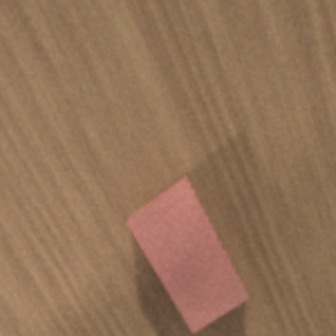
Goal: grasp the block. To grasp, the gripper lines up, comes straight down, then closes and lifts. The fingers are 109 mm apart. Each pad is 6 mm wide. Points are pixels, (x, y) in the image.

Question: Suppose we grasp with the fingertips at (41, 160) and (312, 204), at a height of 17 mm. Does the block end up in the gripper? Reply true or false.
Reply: false
